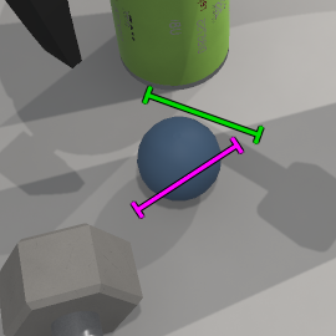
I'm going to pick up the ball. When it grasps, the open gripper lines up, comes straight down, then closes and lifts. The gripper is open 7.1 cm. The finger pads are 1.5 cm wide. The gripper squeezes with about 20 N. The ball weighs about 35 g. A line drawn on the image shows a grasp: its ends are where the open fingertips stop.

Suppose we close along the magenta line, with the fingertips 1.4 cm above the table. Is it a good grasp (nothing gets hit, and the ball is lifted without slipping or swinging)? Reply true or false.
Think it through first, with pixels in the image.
Open fingertips: (137, 209) and (236, 145)
Way in: clear.
The fingers overlap it by 3.4 cm from their tips.
Width at the pads: 4.7 cm
Once gripped, the pads press on it head-on.
Weight: about 35 g
Center of mass: (179, 158), 0.8 cm horizontally from the middle of where it's gripped
The pads can hold that.
Answer: true
